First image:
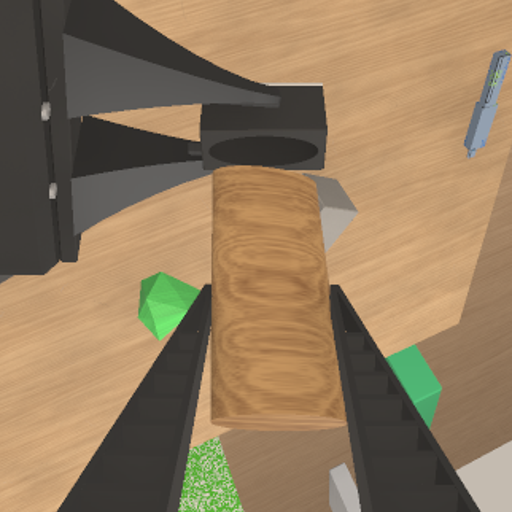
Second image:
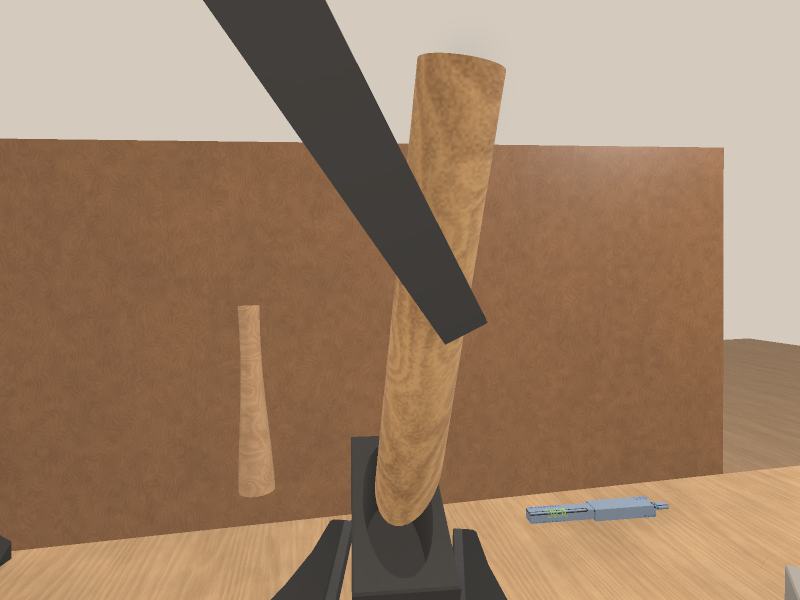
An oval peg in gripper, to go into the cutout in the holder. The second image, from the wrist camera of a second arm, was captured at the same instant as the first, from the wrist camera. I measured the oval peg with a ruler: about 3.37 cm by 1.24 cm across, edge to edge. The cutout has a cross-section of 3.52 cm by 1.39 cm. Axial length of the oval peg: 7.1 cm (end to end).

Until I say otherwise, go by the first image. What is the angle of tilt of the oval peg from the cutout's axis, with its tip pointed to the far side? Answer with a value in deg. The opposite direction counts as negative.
-4
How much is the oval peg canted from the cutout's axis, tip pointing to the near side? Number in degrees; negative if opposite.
4
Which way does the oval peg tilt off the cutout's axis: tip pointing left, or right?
left
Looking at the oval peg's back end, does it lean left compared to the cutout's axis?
no
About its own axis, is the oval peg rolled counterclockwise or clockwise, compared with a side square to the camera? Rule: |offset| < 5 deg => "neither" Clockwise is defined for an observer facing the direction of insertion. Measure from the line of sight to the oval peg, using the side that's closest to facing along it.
clockwise
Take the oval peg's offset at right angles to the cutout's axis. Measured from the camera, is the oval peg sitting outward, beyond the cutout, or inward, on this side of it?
Outward
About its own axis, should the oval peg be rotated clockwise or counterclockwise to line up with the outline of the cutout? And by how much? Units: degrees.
counterclockwise, 16 deg
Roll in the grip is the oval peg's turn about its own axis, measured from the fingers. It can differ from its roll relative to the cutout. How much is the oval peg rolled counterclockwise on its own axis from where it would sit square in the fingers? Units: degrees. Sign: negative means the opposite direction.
-17
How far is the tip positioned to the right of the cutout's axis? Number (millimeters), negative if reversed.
0
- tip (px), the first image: (265, 179)
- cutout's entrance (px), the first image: (263, 151)
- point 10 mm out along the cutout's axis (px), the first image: (263, 175)
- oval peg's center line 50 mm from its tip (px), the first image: (275, 335)
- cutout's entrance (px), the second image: (396, 499)
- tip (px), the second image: (411, 460)
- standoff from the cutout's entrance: 10 mm
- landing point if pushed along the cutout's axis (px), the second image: (409, 496)
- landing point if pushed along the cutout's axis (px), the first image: (265, 157)
